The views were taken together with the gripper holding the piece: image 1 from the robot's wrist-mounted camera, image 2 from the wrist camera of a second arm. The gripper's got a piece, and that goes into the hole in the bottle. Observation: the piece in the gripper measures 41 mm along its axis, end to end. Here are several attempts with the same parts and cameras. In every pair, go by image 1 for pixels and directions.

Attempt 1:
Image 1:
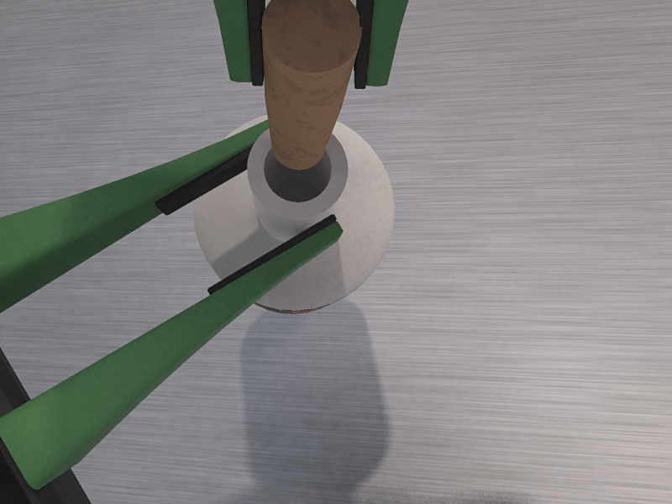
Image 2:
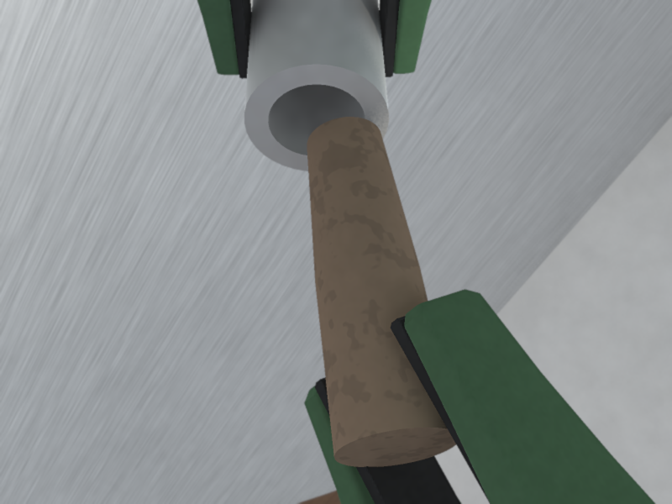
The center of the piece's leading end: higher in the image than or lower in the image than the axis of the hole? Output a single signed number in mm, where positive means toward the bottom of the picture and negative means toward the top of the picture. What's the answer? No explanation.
-4
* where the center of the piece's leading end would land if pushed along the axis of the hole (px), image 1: [298, 146]
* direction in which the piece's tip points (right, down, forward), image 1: [-0.09, 0.24, 0.97]

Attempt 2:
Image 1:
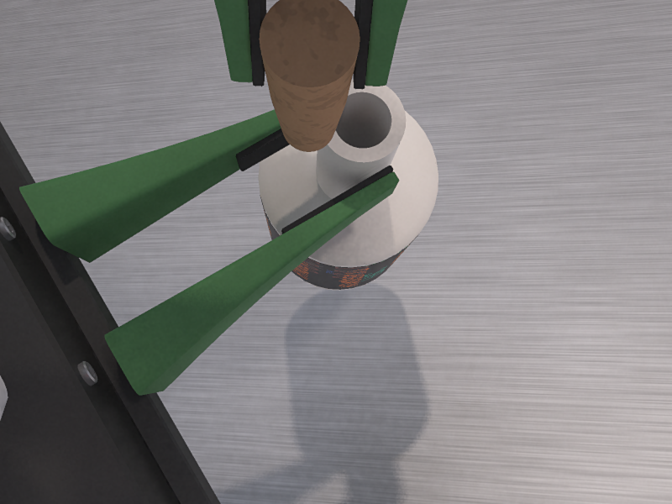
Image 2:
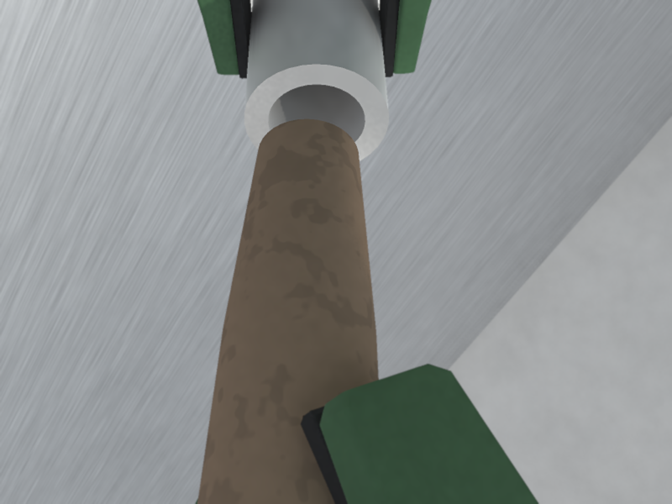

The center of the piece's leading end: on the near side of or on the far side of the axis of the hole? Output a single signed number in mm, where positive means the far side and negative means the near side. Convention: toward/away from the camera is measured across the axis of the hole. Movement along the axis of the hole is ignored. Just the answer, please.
-10
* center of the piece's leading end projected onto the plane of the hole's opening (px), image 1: [307, 156]
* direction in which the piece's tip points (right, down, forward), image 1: [-0.04, 0.11, 0.99]
